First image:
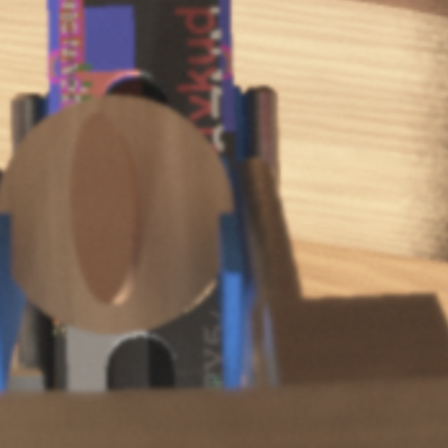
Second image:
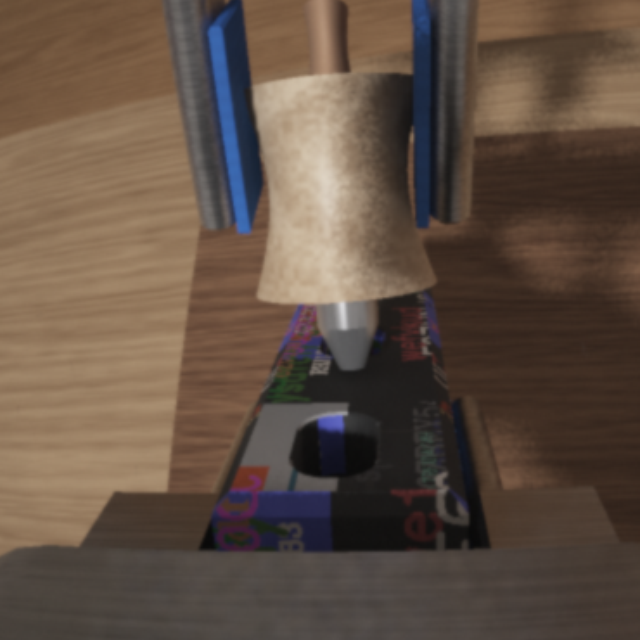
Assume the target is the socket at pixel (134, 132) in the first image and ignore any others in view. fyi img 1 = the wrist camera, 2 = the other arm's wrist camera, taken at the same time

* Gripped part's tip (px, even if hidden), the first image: (142, 231)
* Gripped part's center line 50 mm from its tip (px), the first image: (109, 212)
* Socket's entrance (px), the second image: (352, 339)
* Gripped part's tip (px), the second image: (352, 363)
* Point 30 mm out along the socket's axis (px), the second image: (347, 180)
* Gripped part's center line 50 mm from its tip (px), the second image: (329, 61)
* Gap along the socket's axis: 1.2 mm
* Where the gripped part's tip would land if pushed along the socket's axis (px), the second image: (353, 370)
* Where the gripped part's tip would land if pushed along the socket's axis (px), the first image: (142, 231)
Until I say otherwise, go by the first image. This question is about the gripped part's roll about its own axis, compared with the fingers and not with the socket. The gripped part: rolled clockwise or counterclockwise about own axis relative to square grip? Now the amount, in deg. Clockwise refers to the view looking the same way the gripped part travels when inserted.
Counterclockwise, 1.8 deg
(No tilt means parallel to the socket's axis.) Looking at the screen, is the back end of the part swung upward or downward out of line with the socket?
upward
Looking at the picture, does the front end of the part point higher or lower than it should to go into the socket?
lower
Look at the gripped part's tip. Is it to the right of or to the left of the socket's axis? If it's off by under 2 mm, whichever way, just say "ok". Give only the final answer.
ok
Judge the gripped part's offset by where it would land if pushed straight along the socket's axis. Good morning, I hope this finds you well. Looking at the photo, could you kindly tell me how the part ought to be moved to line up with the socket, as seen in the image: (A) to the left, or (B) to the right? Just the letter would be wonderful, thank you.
A
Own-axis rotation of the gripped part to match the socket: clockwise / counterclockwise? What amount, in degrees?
Clockwise, 1.9 deg
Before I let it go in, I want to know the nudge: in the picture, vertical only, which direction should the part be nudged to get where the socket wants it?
Up
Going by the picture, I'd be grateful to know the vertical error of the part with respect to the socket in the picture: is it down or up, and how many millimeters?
Down, 16.1 mm
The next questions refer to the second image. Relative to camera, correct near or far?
Far
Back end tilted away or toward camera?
away
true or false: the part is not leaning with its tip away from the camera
true
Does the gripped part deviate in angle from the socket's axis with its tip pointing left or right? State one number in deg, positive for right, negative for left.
2.4
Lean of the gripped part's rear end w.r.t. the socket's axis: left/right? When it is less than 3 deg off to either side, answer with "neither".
neither
